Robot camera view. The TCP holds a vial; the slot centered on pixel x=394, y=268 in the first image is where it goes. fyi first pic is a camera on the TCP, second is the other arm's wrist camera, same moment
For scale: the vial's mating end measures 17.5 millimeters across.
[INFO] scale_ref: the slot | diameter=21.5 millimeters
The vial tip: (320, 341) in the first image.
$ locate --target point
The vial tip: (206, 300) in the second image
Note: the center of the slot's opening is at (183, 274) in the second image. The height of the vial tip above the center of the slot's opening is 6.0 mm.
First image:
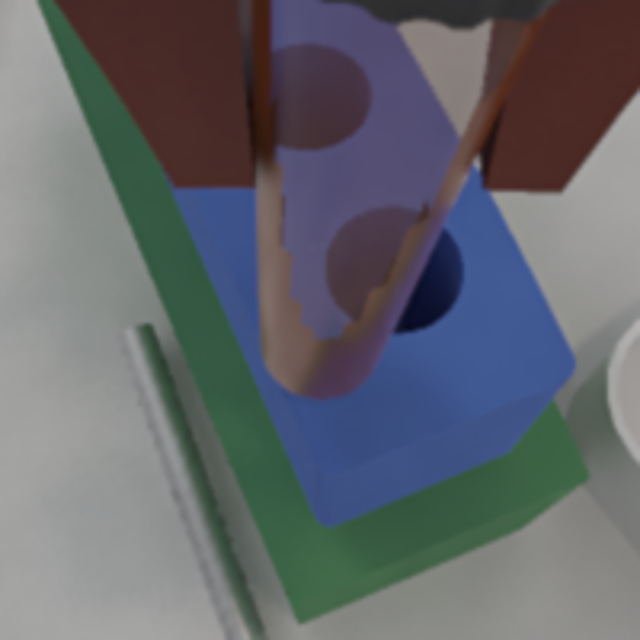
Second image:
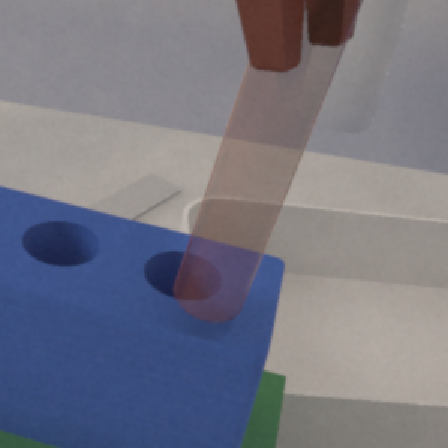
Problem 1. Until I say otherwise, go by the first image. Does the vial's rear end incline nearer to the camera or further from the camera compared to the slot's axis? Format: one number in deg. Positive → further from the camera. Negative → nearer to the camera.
-4

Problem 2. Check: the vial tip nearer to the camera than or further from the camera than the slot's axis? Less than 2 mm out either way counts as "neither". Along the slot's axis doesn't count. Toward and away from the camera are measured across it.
nearer

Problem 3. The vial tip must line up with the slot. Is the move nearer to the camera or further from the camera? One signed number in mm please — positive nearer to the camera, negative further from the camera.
-15

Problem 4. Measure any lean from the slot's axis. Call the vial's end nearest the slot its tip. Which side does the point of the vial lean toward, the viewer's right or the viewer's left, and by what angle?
The viewer's left, 3°

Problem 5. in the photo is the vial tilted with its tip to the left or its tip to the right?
left
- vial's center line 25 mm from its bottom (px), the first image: (331, 291)
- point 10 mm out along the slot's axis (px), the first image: (399, 242)
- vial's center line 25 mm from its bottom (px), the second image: (236, 219)
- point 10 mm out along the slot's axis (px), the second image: (189, 244)
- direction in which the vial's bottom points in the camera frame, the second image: [-0.24, 0.81, 0.53]
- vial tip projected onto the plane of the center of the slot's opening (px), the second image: (202, 318)
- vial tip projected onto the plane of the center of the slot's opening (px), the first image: (320, 354)

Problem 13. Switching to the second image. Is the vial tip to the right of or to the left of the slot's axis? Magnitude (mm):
7 mm right

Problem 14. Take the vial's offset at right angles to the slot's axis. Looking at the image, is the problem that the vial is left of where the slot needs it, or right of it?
It's right of it.
